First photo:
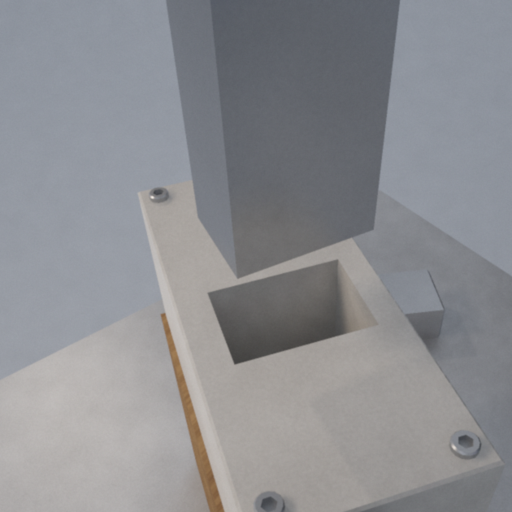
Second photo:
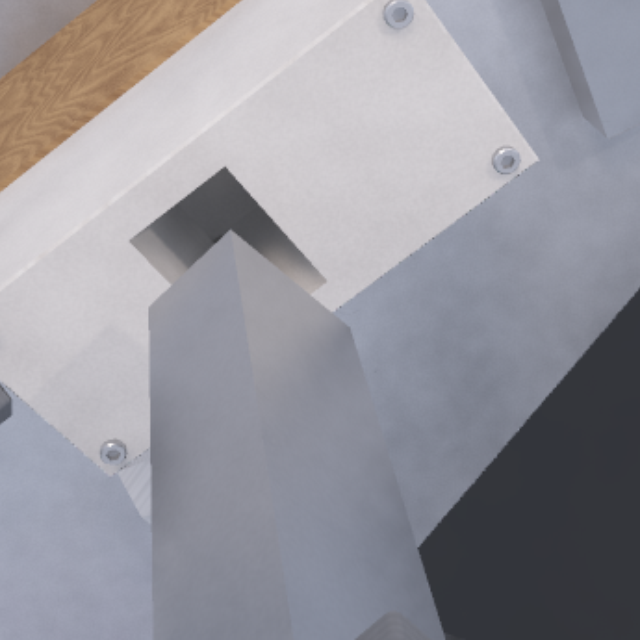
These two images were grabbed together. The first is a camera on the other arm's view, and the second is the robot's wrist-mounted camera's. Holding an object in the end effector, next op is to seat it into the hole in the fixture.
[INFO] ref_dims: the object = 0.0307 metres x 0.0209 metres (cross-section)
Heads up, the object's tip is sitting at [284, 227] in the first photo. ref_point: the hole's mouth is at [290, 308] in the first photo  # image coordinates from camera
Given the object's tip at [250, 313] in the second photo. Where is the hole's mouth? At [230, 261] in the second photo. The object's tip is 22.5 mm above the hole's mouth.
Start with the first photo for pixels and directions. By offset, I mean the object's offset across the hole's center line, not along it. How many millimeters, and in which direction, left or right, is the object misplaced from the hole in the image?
0.6 mm, left
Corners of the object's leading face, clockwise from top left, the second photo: [158, 302], [230, 234], [339, 324], [269, 387]

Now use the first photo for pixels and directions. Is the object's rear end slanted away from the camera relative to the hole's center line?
No

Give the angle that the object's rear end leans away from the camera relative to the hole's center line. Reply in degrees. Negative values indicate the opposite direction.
-3
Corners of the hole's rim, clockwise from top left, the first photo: [207, 292], [338, 259], [378, 324], [234, 364]
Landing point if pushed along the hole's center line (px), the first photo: [287, 303]

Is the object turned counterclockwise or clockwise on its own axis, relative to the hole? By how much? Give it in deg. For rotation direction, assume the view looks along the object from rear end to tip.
Counterclockwise, 8 deg
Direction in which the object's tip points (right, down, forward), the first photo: [0.04, 0.67, 0.74]
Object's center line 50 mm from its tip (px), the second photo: [281, 502]
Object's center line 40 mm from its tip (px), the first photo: [280, 42]
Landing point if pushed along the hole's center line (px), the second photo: [236, 256]

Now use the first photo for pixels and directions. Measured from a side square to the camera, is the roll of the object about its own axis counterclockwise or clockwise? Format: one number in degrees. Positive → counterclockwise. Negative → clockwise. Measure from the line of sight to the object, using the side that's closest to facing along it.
+26

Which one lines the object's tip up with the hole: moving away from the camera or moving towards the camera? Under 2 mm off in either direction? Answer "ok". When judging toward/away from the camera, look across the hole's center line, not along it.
ok

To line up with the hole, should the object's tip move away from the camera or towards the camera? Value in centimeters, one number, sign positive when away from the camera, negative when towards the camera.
-0.15
